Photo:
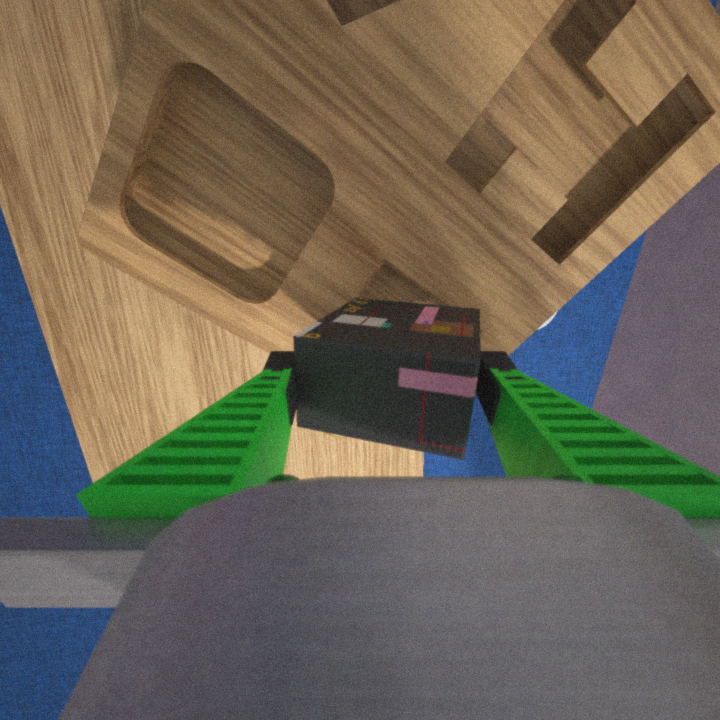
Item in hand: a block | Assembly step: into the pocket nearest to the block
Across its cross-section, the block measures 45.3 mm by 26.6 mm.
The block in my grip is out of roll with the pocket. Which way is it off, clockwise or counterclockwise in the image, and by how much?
Counterclockwise, by 36°.
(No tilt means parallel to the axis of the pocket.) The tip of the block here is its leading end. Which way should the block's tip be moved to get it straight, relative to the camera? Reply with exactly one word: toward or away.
toward
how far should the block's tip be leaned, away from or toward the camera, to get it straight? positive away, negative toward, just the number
-16°
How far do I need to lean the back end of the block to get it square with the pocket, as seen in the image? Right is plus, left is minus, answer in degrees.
13°
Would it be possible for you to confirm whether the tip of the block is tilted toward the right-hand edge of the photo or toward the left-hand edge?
It is tilted toward the right-hand edge.
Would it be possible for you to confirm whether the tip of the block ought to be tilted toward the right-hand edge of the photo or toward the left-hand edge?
It ought to be tilted toward the left-hand edge.
